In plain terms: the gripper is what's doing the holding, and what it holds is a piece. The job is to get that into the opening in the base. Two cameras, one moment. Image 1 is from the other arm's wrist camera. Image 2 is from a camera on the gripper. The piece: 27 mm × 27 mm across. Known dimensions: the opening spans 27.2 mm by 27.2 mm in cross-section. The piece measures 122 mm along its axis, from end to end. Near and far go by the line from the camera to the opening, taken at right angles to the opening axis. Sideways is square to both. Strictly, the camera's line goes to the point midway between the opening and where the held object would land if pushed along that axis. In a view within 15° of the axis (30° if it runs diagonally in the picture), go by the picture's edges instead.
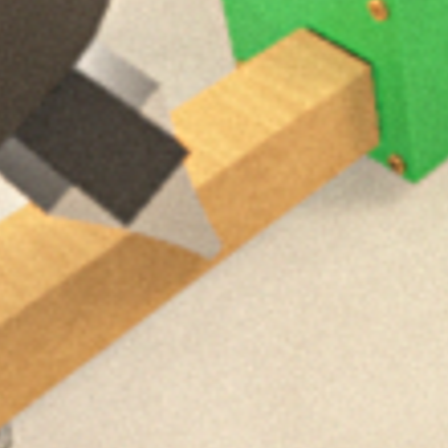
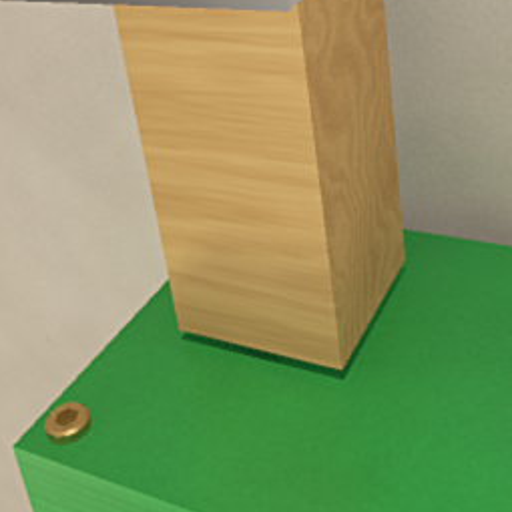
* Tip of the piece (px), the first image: (340, 85)
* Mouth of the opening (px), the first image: (345, 82)
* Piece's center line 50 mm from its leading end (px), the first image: (194, 186)
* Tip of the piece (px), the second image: (296, 293)
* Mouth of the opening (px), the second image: (297, 301)
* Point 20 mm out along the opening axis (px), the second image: (282, 193)
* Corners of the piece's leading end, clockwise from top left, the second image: (260, 233), (405, 259), (341, 369), (179, 329)
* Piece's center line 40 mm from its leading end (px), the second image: (263, 60)
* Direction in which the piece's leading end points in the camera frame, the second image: [0.13, 0.92, 0.37]
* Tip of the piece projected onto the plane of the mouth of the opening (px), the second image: (297, 302)
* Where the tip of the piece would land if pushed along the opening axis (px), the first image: (345, 82)
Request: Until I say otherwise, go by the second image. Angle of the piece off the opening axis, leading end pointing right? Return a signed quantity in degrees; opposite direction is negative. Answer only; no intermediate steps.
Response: 0
